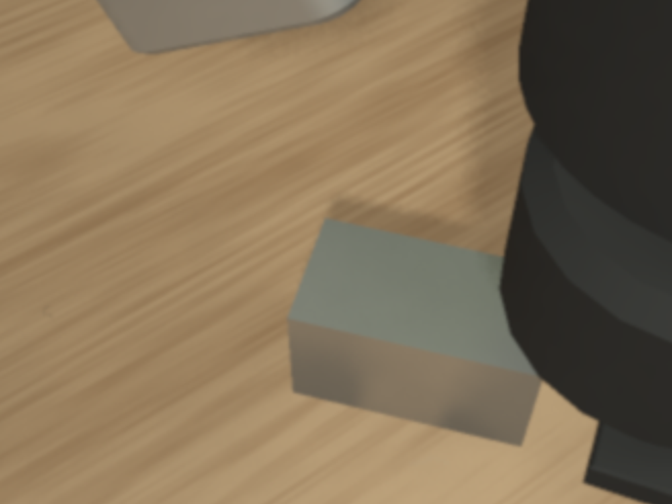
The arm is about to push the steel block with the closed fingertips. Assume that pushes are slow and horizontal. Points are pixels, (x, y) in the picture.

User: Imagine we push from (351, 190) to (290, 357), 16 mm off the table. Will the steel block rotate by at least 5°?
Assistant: Yes
